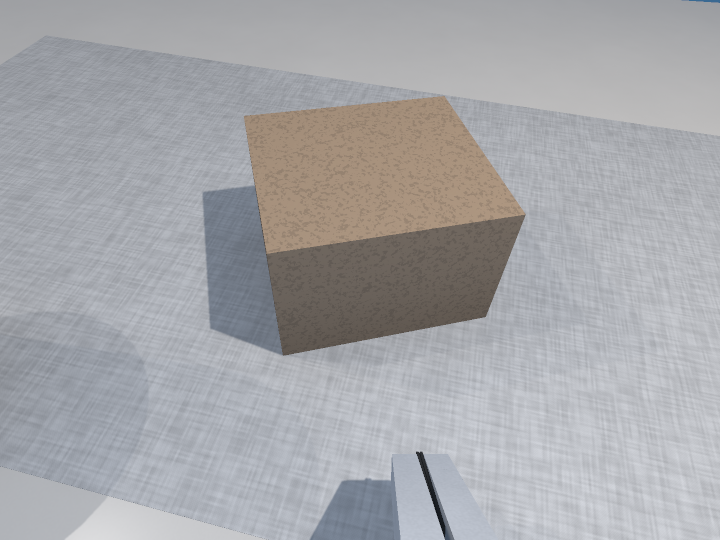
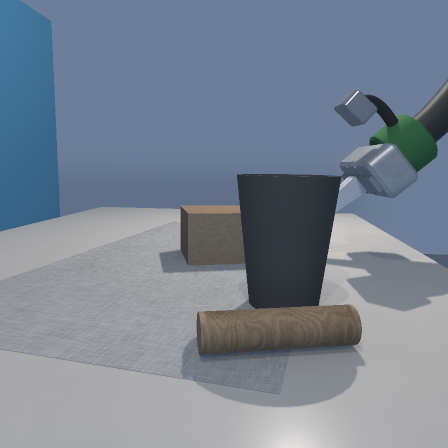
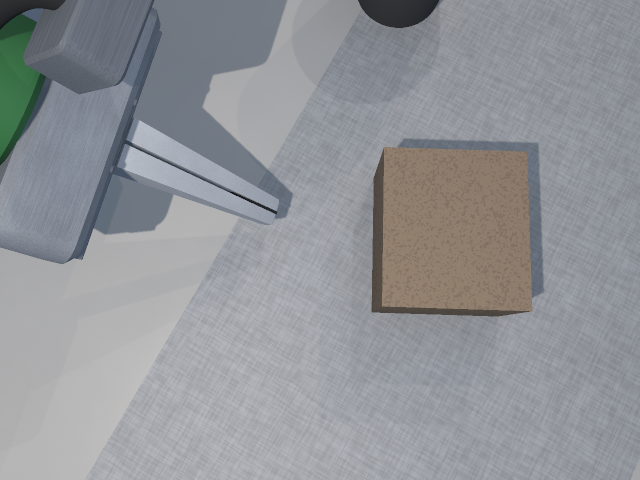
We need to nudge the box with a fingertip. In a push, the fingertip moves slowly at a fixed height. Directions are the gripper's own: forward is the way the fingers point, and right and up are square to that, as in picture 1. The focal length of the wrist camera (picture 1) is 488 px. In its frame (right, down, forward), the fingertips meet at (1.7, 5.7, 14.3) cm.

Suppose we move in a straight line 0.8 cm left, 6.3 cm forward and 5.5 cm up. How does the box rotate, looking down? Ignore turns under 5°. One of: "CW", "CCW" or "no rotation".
no rotation
